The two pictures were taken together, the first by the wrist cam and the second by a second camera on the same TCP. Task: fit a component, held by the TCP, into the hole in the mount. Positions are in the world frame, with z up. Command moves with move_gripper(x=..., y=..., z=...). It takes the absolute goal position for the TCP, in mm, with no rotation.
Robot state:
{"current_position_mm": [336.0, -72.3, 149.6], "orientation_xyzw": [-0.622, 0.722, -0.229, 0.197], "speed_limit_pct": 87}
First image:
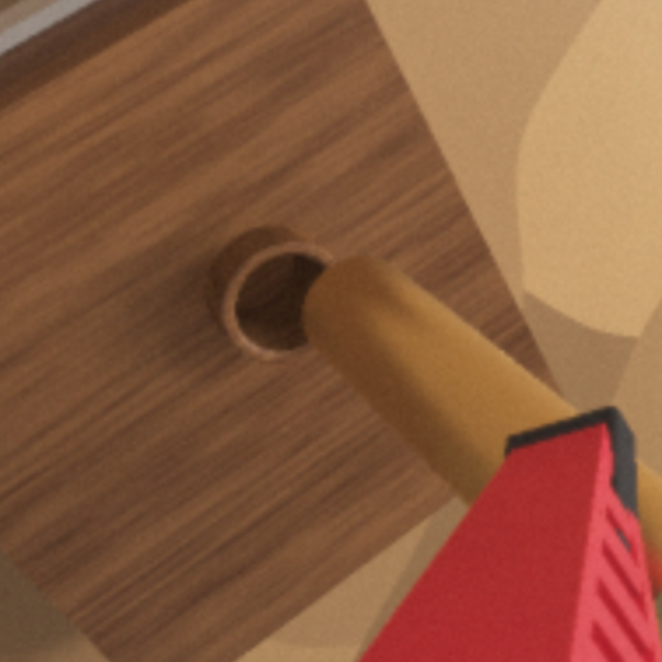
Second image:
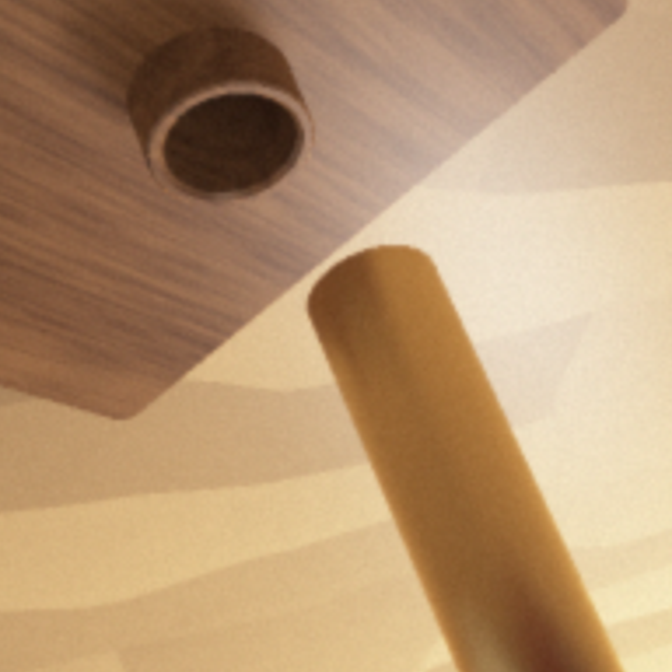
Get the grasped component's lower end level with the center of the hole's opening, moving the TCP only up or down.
move_gripper(x=336.0, y=-72.3, z=121.6)

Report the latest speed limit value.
87%
